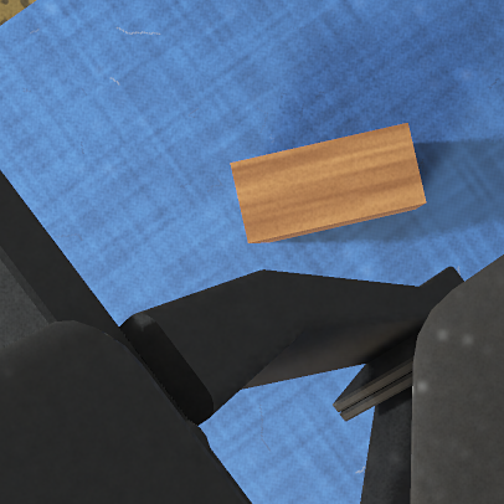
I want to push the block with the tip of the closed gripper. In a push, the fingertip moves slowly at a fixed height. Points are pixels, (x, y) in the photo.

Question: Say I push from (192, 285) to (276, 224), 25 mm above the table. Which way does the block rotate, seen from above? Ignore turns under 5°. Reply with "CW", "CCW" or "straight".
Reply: straight
